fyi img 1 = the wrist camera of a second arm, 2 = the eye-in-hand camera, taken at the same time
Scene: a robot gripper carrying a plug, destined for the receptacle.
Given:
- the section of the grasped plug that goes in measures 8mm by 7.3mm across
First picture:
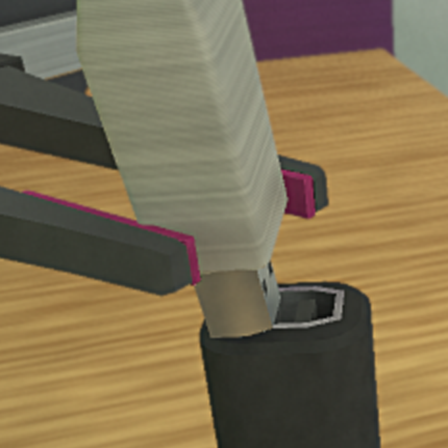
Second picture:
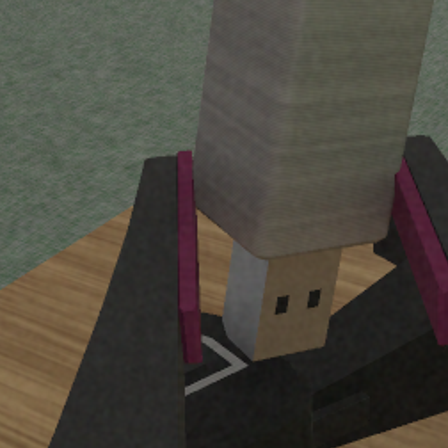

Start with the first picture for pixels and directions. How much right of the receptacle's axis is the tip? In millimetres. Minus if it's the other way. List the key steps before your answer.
Tip at (248, 315), receptacle at (304, 306)
Gap along the axis ≈ 3.0 mm
Pushed straight in, it lands at (250, 336)
Its miss has a component of 56.5 px left
Scale that way ≈ 7.96 px/mm
Offset = 56.5 / 7.96 = 7.1 mm
Answer: -7.1
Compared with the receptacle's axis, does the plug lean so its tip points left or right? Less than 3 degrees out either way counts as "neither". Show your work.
Tip at (248, 315)
30 mm back along its center line: (183, 94)
If it were straight, that would be at (214, 72)
The difference has a component of 31.1 px left
At about 9.77 px/mm, that's 31.1 / 9.77 = 3.2 mm
Its tail end leans asin(3.2 / 30) = 6° that way, so its tip points right
Answer: Right
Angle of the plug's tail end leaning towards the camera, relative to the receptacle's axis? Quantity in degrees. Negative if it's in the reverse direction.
10
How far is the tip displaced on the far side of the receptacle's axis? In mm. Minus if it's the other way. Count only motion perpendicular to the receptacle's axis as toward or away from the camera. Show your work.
The first picture: tip at (248, 315), receptacle at (304, 306)
The second picture: tip at (266, 335), receptacle at (172, 364)
Let g be the gap along the axis, d the offset away from the first picture's camera, and s the offset to the right in the first picture
s ≈ -7.1 mm
In the first picture it looks -0.3 mm out along the axis: 0.88 g + 0.48 d + 0.02 s = -0.3
In the second picture it looks 1.6 mm out along the axis: 0.82 g - 0.37 d + 0.44 s = 1.6
Solving: g = 3.1 mm, d = -6.0 mm
Answer: -6.0
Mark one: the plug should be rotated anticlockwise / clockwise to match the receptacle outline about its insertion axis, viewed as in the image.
anticlockwise
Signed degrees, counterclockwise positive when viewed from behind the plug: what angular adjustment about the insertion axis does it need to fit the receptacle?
+4
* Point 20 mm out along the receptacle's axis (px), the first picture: (288, 161)
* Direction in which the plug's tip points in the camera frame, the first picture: [0.10, 0.79, 0.60]
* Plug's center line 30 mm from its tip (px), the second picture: (316, 30)
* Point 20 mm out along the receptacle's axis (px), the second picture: (151, 178)
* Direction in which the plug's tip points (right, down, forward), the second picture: [-0.10, 0.92, 0.38]
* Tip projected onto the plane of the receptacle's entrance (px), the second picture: (268, 362)
